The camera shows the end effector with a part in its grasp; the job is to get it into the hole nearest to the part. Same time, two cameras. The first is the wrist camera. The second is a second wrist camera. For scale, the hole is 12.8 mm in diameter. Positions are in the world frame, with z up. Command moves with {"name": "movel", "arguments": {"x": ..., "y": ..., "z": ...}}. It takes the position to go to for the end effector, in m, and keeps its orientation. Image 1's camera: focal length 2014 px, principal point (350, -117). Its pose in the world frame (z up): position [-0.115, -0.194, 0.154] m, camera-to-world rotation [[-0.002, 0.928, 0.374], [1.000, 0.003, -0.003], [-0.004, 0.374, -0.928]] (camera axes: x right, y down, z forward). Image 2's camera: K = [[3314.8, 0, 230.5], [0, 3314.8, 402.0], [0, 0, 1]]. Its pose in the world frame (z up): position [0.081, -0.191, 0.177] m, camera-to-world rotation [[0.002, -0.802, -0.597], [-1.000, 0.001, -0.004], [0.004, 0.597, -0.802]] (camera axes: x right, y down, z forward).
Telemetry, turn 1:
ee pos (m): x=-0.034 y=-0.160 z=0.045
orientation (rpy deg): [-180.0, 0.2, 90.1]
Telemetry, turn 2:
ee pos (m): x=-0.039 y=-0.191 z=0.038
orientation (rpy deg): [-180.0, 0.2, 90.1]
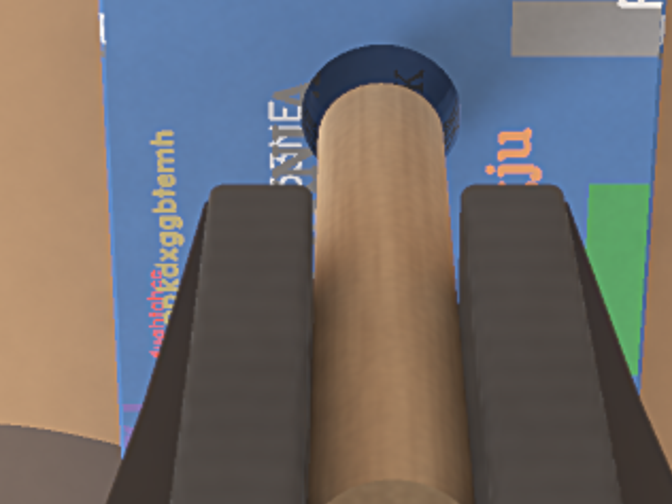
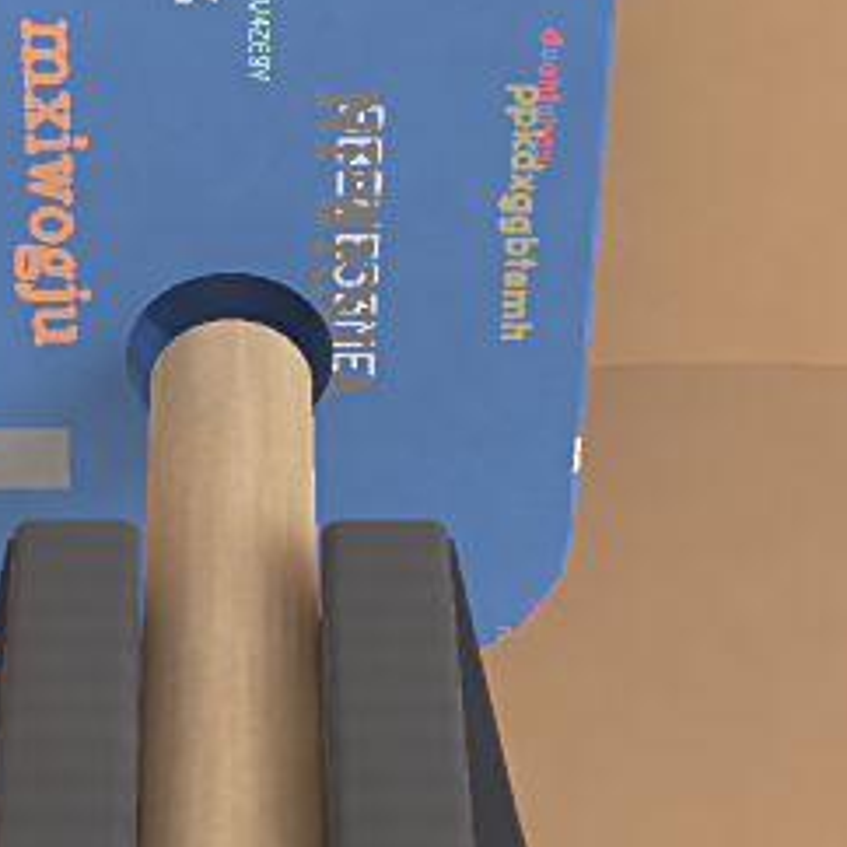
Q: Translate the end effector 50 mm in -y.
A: {"name": "movel", "arguments": {"x": -0.039, "y": -0.241, "z": 0.038}}
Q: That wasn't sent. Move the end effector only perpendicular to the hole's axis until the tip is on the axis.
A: {"name": "movel", "arguments": {"x": -0.039, "y": -0.191, "z": 0.038}}
